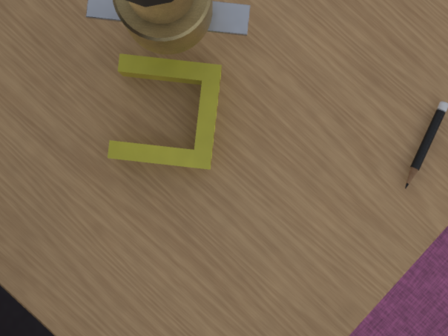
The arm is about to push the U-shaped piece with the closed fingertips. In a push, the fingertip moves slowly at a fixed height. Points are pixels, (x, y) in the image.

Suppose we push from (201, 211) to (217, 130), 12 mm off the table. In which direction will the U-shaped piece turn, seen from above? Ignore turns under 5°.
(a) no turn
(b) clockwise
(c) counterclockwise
c
